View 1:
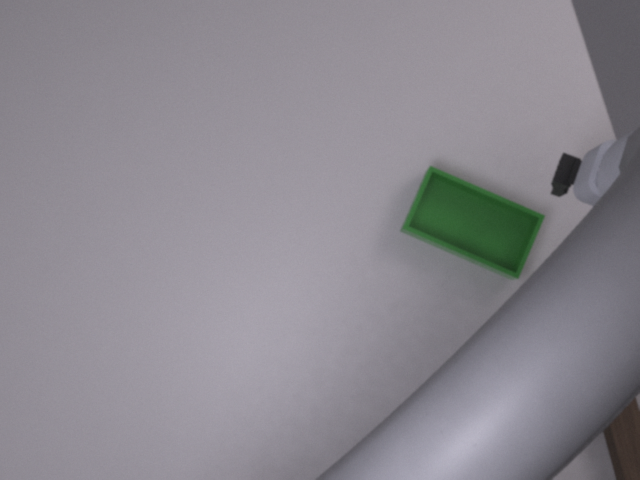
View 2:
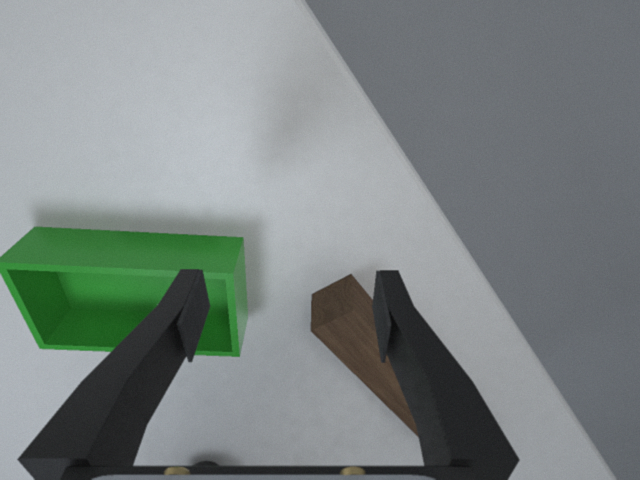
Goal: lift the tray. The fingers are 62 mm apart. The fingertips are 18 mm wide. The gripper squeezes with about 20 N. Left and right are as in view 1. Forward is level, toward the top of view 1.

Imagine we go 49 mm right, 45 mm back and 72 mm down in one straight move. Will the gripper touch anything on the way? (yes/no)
yes
